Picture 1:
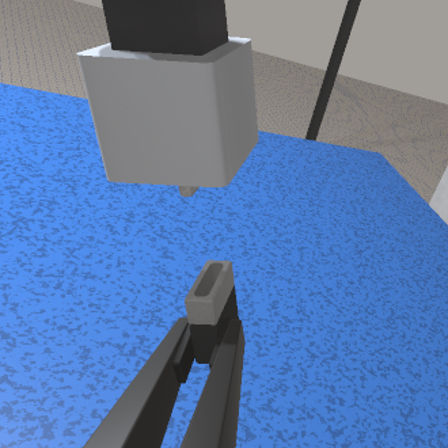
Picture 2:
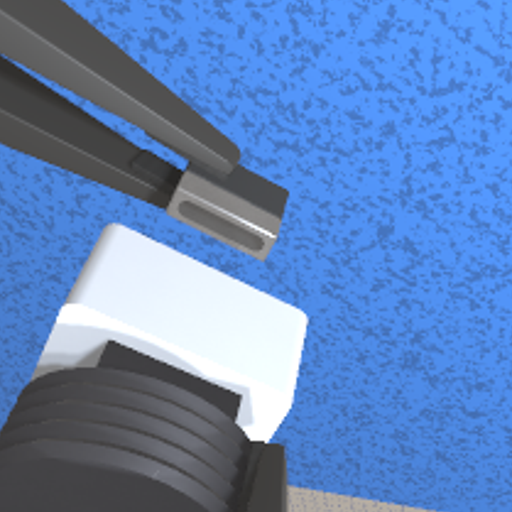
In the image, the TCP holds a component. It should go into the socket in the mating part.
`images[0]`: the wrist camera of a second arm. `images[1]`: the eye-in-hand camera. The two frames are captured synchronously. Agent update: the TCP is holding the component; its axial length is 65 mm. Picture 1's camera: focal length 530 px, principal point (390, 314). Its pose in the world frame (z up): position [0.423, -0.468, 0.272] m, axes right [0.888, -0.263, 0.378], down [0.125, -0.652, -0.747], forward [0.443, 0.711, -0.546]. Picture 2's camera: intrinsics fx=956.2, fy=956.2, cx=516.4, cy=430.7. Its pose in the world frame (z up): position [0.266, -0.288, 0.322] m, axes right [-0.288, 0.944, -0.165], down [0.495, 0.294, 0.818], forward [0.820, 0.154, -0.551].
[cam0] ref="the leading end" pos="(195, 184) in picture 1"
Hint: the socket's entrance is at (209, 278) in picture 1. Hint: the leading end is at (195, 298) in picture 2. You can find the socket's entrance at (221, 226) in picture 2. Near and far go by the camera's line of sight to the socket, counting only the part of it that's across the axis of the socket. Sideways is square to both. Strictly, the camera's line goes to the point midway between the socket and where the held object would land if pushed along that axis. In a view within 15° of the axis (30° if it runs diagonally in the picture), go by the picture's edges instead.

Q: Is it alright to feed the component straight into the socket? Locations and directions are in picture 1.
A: Yes. It's lined up and straight, so push it straight in.

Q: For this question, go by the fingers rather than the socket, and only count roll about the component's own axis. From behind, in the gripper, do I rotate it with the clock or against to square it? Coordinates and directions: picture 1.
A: against

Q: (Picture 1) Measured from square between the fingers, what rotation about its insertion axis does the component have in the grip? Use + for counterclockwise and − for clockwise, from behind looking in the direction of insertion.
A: -29°

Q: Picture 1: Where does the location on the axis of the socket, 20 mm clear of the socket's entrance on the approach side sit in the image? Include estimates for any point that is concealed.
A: (200, 217)

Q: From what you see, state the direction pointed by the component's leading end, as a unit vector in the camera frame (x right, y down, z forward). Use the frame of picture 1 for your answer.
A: [-0.06, 0.83, 0.55]

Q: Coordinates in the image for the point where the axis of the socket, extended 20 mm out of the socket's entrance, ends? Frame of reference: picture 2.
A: (205, 273)

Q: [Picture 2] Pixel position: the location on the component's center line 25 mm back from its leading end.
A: (168, 373)

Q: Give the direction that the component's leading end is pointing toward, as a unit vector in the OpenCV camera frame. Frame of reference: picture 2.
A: [-0.05, -0.67, 0.74]

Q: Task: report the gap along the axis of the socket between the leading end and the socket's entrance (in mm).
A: 29.7

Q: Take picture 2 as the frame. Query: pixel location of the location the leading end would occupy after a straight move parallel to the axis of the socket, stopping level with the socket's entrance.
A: (220, 227)

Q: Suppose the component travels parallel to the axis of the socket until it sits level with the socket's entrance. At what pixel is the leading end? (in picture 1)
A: (210, 279)
